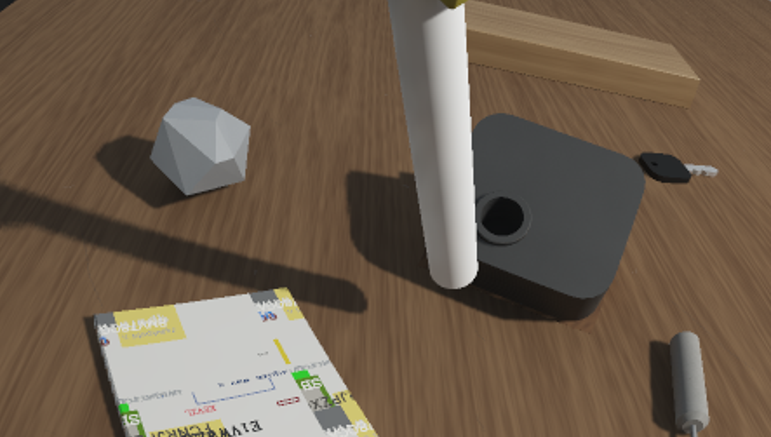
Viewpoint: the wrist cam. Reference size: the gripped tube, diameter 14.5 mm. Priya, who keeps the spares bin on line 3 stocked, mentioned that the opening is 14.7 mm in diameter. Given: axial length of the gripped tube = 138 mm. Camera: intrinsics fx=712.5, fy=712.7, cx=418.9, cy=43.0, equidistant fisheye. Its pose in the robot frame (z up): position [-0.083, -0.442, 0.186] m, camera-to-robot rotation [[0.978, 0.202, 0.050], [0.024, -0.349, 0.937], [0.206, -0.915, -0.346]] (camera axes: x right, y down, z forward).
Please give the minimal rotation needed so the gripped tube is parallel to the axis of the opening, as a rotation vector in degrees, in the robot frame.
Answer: [8, 2, 3]
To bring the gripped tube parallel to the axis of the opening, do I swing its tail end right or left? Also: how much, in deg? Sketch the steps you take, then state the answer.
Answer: Leading end at (453, 267)
50 mm back along its center line: (443, 170)
If it were straight, that would be at (454, 195)
The difference has a component of 13.6 px left
At about 4.11 px/mm, that's 13.6 / 4.11 = 3.3 mm
Its tail end leans asin(3.3 / 50) = 4° that way, so its leading end points right
So: right, 4°
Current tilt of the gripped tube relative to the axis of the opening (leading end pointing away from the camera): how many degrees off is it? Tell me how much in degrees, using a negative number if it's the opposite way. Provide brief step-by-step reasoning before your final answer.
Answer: Leading end at (453, 267)
50 mm back along its center line: (443, 170)
If it were straight, that would be at (454, 195)
The difference has a component of 24.4 px away from the camera
At about 3.64 px/mm, that's 24.4 / 3.64 = 6.7 mm
Its tail end leans asin(6.7 / 50) = 8° that way, so its leading end points toward the camera
So: -8
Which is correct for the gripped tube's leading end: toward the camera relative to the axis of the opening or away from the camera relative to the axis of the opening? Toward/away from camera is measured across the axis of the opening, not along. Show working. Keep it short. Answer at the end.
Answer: Leading end at (453, 267), opening at (502, 216)
Gap along the axis ≈ 16.8 mm
Pushed straight in, it lands at (453, 285)
Its miss has a component of 73.4 px toward the camera
Scale that way ≈ 2.78 px/mm
Offset = 73.4 / 2.78 = 26.4 mm
So: toward
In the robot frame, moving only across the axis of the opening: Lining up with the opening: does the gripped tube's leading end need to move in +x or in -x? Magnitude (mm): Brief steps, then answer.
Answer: Move right ≈ 13.9 mm, along [0.98, -0.10, 0.17]
Move away from the camera ≈ 26.4 mm, along [-0.01, 0.85, 0.53]
x: 13.9 × 0.98 + 26.4 × -0.01 = 13.4 mm
So: +x, 13.4 mm
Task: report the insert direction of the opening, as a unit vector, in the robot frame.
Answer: [0.20, 0.52, -0.83]
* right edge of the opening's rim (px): (523, 217)
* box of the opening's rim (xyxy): [480, 197, 523, 236]
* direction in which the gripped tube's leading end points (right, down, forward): [0.09, 0.73, 0.68]
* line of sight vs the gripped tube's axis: 29°
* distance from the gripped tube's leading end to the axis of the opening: 29.9 mm
